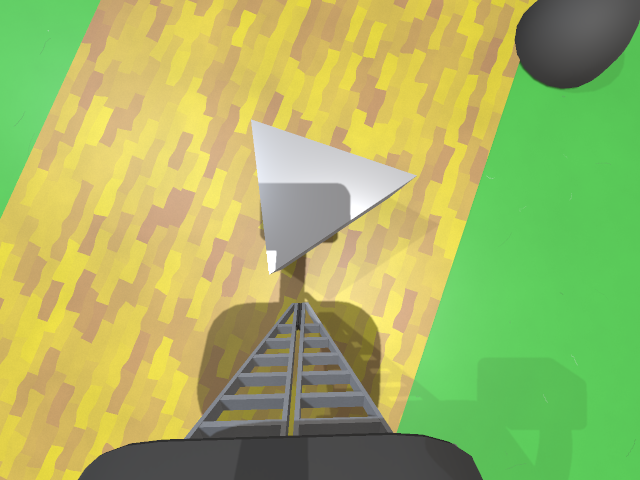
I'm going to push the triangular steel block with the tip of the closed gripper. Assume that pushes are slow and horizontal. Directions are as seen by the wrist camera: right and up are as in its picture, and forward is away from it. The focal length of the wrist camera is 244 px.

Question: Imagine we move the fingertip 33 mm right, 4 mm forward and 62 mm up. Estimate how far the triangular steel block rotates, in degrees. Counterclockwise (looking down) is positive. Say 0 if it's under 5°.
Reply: 16

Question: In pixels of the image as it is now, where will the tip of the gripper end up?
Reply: (357, 195)

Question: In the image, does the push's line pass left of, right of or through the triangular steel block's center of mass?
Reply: Right of it
